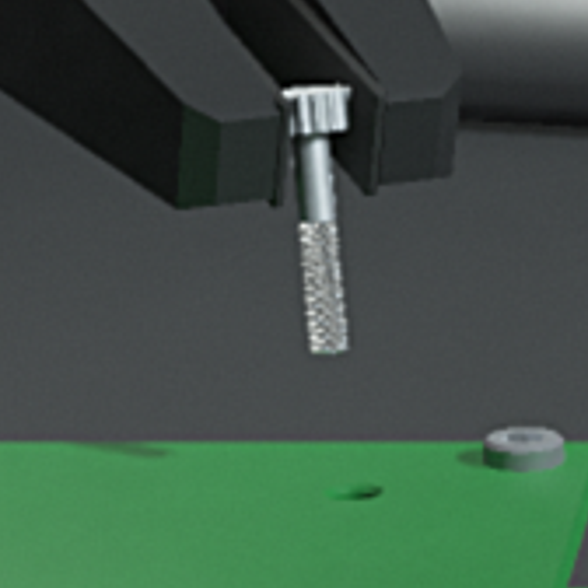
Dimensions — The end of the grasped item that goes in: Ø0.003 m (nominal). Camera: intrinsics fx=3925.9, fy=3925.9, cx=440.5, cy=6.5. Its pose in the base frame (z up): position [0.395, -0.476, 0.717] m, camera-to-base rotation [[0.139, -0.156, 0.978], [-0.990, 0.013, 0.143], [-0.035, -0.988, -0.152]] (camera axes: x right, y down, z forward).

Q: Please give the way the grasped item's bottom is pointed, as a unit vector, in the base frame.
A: [-0.10, -0.07, -0.99]
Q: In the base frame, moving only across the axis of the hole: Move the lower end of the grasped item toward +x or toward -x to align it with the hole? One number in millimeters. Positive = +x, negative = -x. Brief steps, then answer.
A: Move to the right ≈ 1.4 mm, along [0.17, -0.98, 0.00]
Move away from the viewer ≈ -3.4 mm, along [0.98, 0.17, 0.00]
x: 1.4 × 0.17 + -3.4 × 0.98 = -3.1 mm
Answer: -3.1
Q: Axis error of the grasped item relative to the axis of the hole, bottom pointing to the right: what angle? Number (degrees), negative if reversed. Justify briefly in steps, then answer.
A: Bottom at (329, 350)
20 mm back along its center line: (305, 95)
If it were straight, that would be at (319, 98)
The difference has a component of 13.8 px to the left
At about 12.9 px/mm, that's 13.8 / 12.9 = 1.1 mm
Its rear end leans asin(1.1 / 20) = 3° that way, so its bottom points to the right
Answer: 3
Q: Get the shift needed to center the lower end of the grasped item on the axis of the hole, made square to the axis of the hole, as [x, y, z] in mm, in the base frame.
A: [-3.1, -2.0, 0.0]
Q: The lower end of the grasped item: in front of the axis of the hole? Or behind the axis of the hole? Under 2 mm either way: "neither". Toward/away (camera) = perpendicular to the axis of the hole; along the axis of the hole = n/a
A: behind
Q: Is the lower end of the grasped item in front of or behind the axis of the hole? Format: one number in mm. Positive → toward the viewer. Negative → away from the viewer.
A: -3.4
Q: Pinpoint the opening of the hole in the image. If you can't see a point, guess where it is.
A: (353, 492)
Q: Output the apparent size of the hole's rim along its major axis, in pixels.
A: 47 px
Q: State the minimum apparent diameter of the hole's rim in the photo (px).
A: 13 px
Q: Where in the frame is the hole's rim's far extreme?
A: (352, 485)
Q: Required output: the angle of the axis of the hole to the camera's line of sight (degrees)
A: 74°
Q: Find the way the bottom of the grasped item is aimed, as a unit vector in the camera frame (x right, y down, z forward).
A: [0.09, 0.99, 0.05]
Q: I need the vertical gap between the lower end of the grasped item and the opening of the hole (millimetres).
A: 10.5 mm
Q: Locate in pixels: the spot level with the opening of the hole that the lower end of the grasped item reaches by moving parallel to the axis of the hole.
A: (334, 481)
